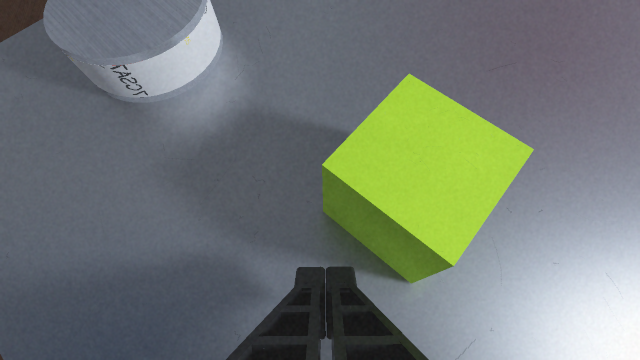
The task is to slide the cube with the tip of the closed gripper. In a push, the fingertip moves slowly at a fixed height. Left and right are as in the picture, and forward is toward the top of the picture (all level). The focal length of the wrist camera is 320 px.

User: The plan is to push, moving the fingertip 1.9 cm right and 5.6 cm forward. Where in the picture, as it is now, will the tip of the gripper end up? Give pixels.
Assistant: (368, 154)

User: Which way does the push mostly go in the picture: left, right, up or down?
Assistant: up

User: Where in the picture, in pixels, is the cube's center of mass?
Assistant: (410, 185)

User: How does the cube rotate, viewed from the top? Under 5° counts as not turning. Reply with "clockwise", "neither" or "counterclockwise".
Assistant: clockwise

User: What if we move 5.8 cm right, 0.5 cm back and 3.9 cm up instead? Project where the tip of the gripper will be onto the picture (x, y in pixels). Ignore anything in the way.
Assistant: (557, 294)

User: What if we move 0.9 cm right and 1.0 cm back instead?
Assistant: (350, 318)
